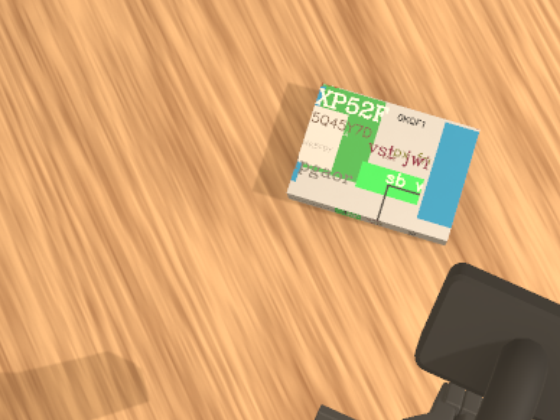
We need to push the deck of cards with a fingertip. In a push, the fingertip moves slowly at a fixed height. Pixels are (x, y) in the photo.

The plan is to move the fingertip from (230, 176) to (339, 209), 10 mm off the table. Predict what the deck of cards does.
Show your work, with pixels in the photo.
In the photo, it goes mostly right.
The center of mass is at (383, 164).
The push's line passes below the center of mass.
Pushing right, below the center of mass, turns it counterclockwise.
Answer: It slides, and turns counterclockwise by about 25° (seen from above).
